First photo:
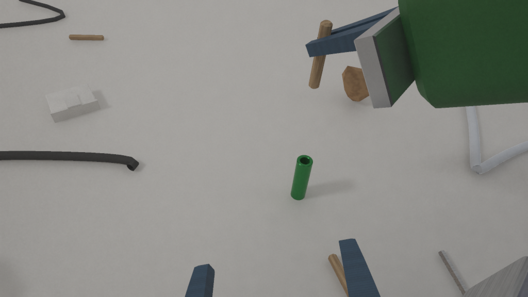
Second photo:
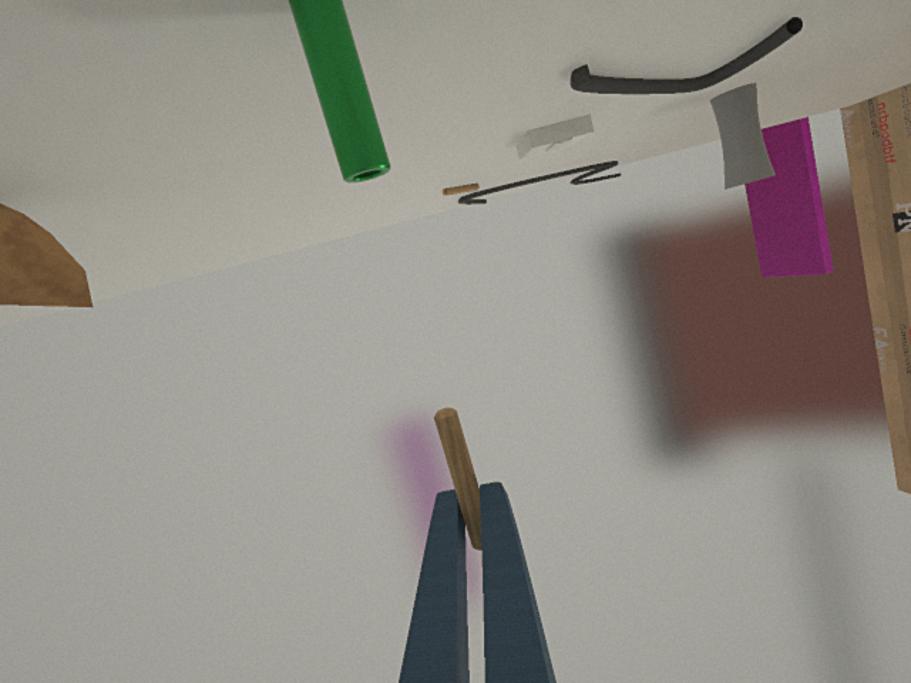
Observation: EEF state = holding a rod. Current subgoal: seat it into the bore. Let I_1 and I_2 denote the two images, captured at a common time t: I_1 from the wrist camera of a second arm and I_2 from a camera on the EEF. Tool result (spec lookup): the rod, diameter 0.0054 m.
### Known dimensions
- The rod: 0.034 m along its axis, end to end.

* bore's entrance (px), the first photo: [305, 160]
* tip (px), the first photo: [313, 86]
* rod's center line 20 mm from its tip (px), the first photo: [321, 50]
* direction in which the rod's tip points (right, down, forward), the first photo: [-0.06, 0.69, 0.72]
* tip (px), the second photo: [444, 410]
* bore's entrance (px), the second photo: [367, 175]
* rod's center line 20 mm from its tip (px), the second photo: [468, 492]
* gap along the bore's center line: 51.5 mm
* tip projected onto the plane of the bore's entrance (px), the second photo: [375, 177]
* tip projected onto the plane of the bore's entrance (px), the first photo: [299, 157]

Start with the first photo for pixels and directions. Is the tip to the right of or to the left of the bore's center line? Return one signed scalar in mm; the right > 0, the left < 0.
-3.4

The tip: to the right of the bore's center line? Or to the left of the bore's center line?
left

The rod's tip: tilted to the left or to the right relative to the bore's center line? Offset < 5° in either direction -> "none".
none

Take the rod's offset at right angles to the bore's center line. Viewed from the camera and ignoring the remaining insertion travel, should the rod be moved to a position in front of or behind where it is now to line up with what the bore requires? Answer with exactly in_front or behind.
in_front

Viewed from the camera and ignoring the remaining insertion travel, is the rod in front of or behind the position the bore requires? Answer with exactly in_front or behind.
behind
